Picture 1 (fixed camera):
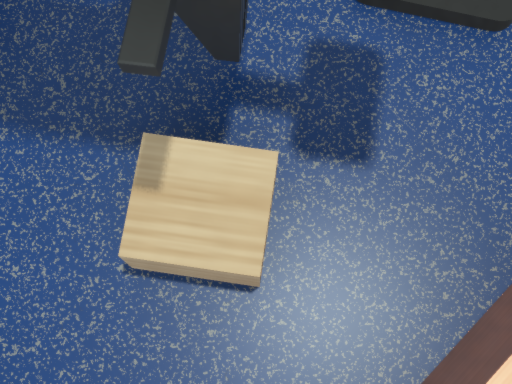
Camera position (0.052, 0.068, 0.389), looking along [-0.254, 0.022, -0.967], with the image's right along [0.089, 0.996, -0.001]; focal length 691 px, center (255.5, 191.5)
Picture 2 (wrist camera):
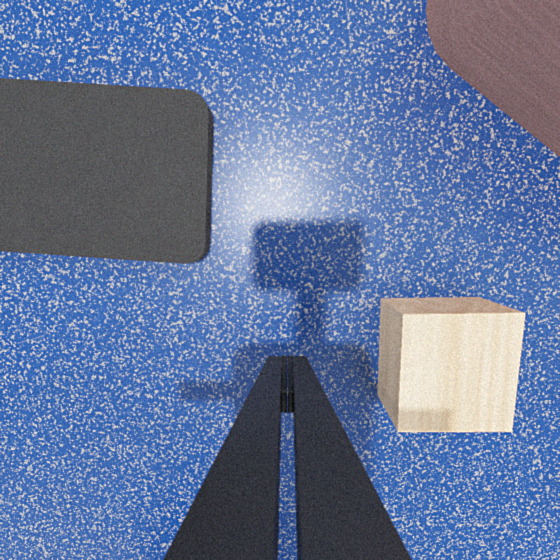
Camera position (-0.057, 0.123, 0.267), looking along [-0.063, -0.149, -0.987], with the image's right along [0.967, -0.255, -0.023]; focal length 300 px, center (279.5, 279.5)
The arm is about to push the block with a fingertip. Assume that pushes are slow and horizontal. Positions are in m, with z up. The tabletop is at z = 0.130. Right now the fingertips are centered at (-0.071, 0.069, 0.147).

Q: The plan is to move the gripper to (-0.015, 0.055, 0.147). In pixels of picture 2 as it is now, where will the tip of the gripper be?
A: (423, 363)

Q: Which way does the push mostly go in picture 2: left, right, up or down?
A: right

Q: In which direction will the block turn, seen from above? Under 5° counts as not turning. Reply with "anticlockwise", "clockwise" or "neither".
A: neither
